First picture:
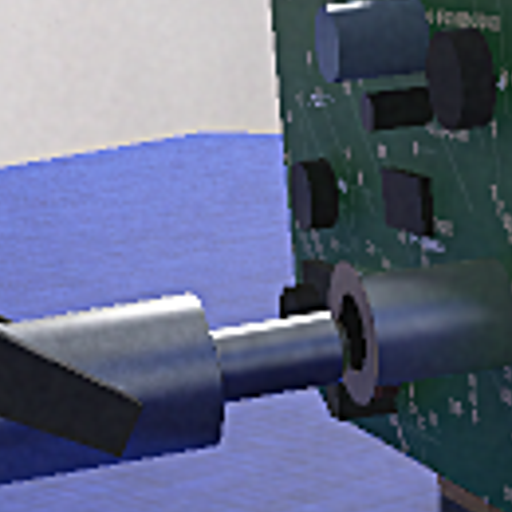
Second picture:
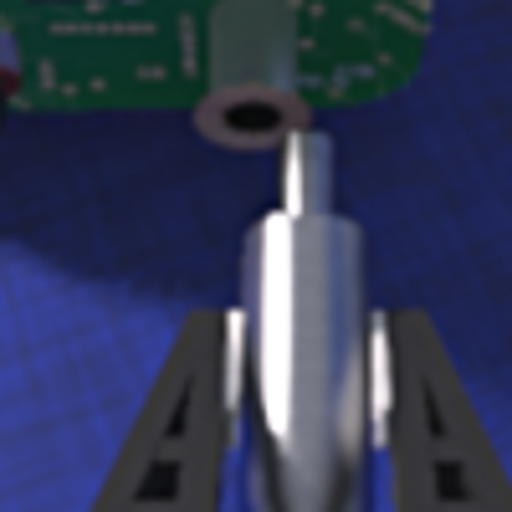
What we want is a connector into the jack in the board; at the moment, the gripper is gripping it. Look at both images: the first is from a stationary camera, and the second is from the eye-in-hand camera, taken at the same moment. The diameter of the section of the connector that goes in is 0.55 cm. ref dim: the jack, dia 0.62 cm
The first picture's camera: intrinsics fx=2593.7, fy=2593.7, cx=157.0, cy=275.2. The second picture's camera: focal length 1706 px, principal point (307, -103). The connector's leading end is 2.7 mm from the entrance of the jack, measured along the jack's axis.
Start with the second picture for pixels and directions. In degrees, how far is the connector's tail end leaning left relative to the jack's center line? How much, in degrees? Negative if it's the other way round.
+1
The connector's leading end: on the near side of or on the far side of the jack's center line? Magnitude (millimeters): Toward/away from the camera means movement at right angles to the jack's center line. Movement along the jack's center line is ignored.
near side, 0.3 mm
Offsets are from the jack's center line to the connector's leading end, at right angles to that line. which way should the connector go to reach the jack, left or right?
left
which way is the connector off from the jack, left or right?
right
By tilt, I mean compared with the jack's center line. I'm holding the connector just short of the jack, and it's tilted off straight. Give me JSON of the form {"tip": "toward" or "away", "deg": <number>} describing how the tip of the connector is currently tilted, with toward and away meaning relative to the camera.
{"tip": "toward", "deg": 2}
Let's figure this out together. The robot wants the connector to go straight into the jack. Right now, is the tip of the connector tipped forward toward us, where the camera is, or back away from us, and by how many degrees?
Forward toward us, 2 degrees.
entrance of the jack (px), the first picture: (353, 332)
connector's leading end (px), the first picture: (341, 345)
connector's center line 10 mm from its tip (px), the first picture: (214, 367)
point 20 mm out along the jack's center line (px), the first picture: (103, 368)
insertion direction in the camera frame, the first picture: [0.96, -0.13, 0.23]
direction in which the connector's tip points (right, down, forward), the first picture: [0.96, -0.16, 0.21]
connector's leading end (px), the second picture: (307, 139)
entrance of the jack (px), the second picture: (252, 117)
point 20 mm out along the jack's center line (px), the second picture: (250, 306)
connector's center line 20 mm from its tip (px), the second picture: (307, 335)
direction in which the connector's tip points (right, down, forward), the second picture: [0.00, -0.79, 0.62]
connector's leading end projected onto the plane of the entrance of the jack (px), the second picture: (306, 115)
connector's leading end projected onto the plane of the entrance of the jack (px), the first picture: (375, 340)
